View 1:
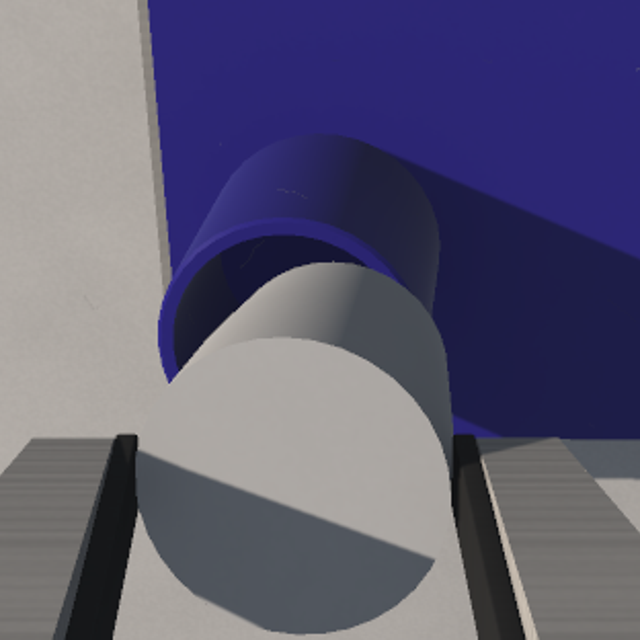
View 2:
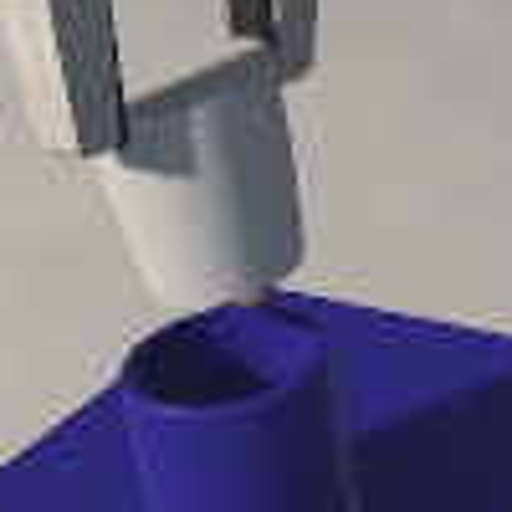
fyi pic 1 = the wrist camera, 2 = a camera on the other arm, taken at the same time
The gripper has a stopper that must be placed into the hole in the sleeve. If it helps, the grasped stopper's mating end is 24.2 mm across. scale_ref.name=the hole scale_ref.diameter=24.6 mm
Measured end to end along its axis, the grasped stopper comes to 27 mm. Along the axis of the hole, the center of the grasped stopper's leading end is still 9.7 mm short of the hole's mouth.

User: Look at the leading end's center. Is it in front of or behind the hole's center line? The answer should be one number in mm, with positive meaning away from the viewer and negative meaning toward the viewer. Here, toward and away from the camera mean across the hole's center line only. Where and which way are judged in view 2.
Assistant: 5.9
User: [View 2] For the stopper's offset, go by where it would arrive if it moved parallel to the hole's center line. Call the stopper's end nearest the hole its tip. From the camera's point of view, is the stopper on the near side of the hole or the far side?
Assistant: The far side.
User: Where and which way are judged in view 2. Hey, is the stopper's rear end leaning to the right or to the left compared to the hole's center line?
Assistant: left
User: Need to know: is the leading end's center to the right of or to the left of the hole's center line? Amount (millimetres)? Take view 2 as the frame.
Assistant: 2.6 mm right
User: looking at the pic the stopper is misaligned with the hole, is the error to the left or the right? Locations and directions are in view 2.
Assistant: to the right
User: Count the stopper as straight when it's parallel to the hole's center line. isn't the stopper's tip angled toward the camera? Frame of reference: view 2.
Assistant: yes
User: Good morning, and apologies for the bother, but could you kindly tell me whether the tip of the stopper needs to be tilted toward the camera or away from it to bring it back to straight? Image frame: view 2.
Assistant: Away
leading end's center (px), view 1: (336, 368)
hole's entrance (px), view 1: (289, 346)
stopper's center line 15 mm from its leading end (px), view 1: (312, 429)
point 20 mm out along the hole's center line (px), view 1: (258, 436)
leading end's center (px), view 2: (226, 267)
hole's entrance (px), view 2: (223, 355)
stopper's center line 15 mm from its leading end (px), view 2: (198, 163)
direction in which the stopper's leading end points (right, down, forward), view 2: [0.24, 0.87, 0.43]
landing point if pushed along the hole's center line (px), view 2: (238, 331)
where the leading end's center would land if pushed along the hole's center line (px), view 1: (347, 327)
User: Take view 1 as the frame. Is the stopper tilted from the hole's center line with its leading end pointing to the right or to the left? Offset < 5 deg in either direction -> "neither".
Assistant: neither
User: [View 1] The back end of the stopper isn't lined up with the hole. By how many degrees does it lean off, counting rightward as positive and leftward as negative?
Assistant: -2°
